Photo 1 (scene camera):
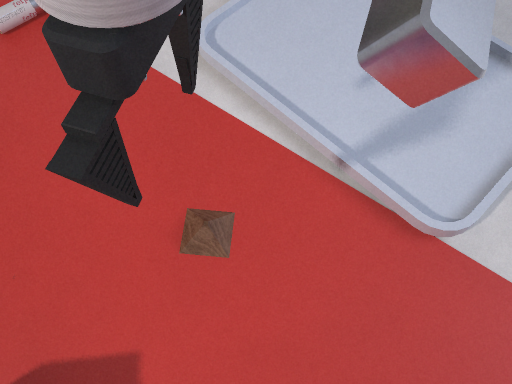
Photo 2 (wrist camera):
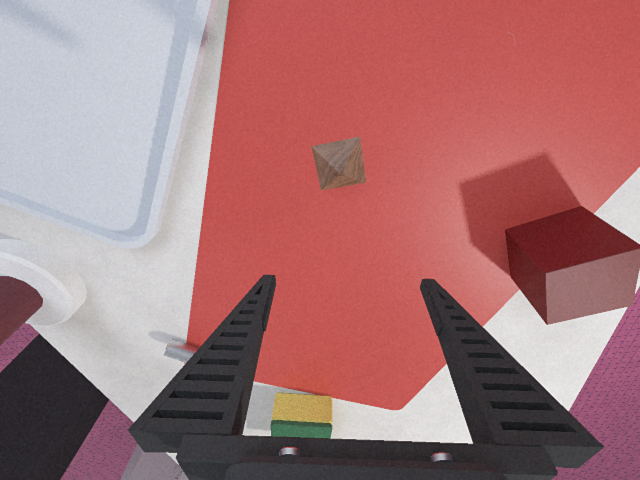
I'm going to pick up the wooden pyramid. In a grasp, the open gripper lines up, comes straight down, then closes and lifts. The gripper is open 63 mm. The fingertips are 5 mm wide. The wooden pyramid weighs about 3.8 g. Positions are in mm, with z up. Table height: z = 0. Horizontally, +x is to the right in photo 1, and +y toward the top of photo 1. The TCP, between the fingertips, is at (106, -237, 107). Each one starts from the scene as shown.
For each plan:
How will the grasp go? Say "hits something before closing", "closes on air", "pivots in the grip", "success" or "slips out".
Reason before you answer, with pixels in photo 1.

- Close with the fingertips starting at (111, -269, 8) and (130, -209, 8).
Open fingertips: (191, 269) and (224, 187)
Their height above the table: 8 mm
Way in: clear.
The fingers overlap it by 7 mm from their tips.
They meet a corner or a slope.
That's too steep for friction to hold.
Answer: slips out

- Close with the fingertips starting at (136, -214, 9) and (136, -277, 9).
Open fingertips: (232, 192) and (230, 281)
Their height above the table: 9 mm
Way in: clear.
Between the pads: nothing. They close 5 mm short of it.
Answer: closes on air
